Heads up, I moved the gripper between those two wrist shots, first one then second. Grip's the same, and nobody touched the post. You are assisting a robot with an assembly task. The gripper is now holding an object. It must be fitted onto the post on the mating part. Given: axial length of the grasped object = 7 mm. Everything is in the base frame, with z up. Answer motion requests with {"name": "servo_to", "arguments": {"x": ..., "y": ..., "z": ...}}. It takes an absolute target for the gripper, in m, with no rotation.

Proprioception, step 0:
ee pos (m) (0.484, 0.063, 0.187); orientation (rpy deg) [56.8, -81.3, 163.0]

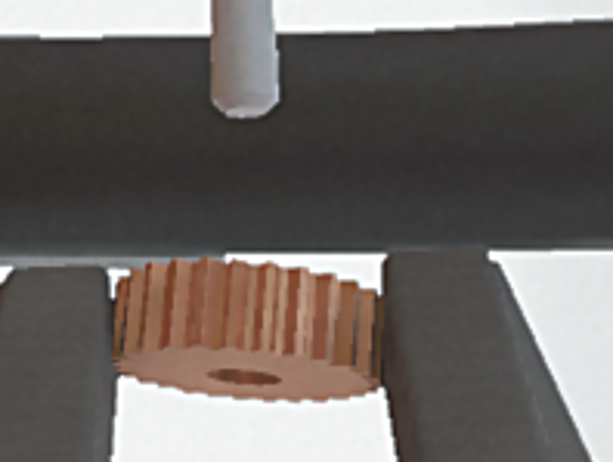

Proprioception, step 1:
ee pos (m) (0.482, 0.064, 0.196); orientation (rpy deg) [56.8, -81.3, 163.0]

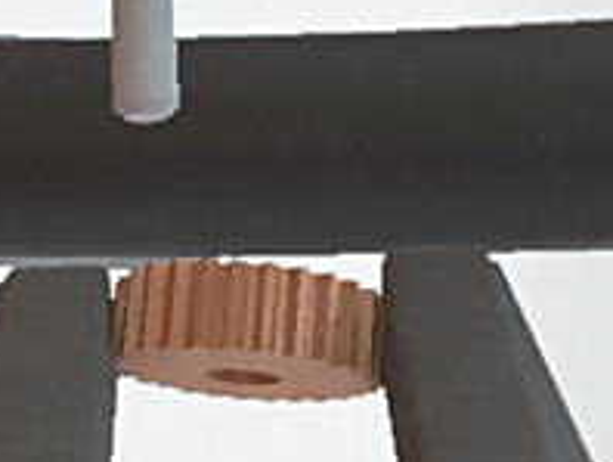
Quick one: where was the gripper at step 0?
(0.484, 0.063, 0.187)
